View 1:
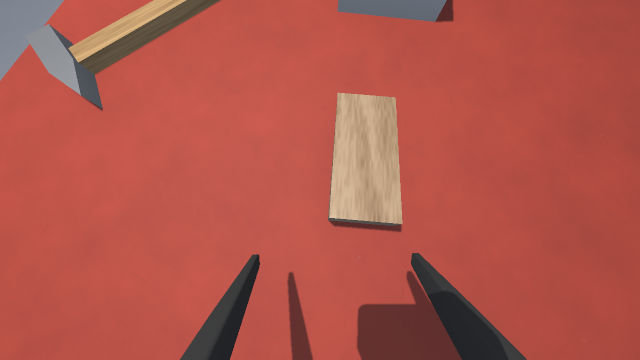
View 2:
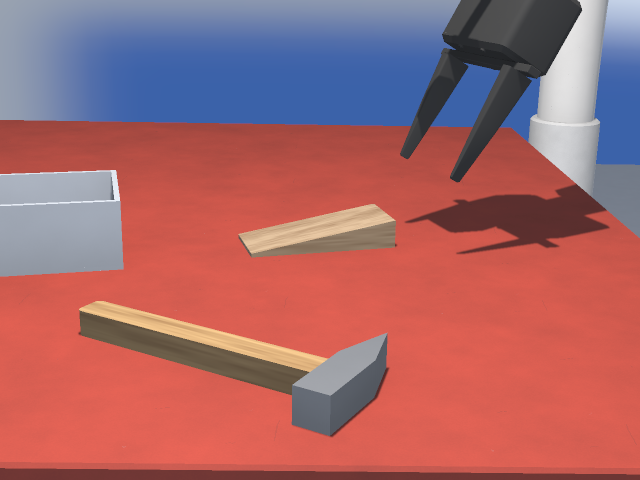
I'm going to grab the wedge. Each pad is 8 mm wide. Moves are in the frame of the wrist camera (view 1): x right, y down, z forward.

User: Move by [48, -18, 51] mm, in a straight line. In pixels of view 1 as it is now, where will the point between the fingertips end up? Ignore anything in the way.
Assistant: [395, 213]

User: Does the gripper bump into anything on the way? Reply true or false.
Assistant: true
